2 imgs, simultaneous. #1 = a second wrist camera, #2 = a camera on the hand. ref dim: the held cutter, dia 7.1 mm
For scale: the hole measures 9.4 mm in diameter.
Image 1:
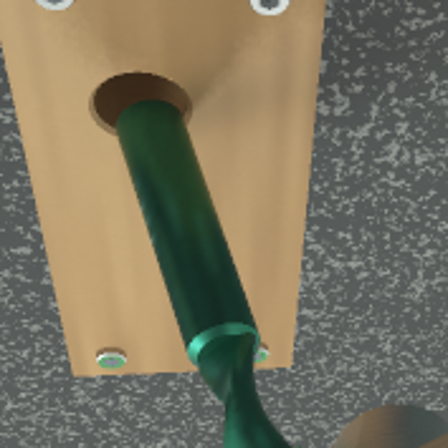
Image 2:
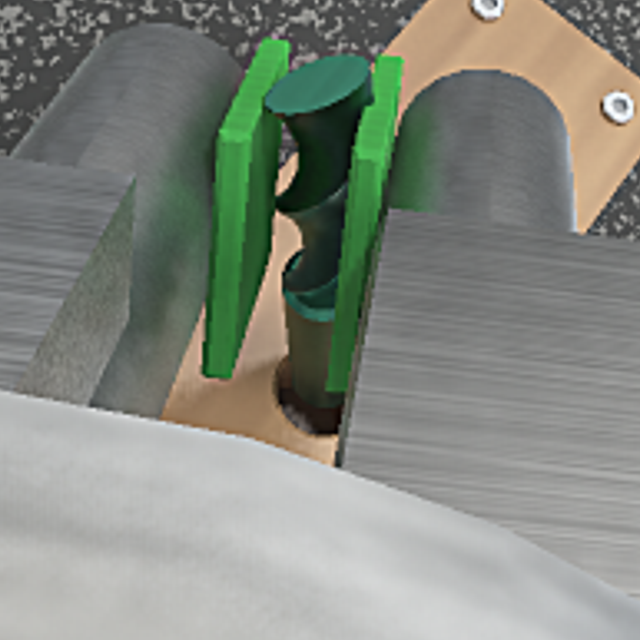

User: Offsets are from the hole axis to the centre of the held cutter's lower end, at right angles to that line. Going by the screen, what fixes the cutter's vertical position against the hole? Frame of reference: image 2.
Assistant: Bring it lower
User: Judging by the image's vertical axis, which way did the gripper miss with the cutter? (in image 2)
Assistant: Up
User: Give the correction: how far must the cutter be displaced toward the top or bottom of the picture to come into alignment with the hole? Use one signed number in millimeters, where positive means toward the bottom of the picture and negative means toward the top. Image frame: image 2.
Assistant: +1.3 mm
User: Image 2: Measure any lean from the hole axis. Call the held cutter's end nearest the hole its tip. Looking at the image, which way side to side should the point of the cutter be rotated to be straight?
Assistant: Left
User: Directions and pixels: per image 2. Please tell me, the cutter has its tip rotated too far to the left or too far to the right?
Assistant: Too far to the right.
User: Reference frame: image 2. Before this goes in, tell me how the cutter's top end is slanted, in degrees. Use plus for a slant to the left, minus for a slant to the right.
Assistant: +12°
